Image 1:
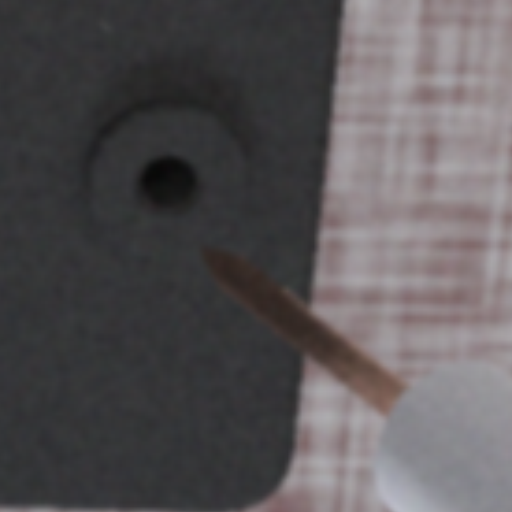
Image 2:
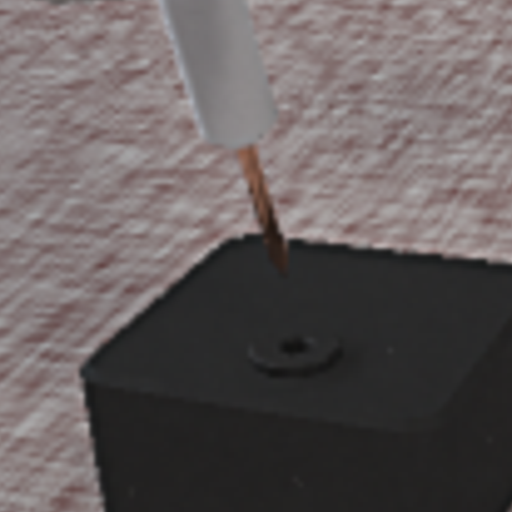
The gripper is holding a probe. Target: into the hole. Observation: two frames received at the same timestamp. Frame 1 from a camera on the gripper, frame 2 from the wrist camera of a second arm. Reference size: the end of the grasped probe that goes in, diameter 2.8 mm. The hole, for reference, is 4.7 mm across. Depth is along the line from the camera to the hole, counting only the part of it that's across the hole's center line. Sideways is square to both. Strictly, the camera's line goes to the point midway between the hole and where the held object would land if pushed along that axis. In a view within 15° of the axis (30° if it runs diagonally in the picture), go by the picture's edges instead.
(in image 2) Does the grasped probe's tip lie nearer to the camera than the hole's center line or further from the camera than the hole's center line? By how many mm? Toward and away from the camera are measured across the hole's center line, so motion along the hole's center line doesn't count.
nearer, 0.2 mm

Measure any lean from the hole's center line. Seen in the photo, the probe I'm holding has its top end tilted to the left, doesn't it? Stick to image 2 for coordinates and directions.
Yes

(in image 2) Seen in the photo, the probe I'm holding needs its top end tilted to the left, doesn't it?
No

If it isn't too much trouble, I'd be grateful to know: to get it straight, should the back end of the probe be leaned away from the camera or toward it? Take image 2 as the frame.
Away

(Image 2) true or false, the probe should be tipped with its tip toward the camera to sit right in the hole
true
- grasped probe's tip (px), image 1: (201, 248)
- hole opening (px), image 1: (169, 184)
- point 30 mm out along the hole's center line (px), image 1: (251, 364)
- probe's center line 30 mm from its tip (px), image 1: (457, 448)
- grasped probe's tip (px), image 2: (284, 276)
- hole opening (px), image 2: (295, 345)
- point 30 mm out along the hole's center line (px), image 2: (276, 156)
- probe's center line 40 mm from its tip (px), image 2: (219, 57)
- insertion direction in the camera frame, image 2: [0.06, 0.92, 0.39]
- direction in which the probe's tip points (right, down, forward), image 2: [0.16, 0.74, 0.65]
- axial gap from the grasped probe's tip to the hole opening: 11.4 mm
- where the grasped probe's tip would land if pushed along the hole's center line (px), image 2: (291, 345)
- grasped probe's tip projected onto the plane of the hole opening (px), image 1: (173, 188)

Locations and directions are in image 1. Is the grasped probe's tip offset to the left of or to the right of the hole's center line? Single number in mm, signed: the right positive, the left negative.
0.2
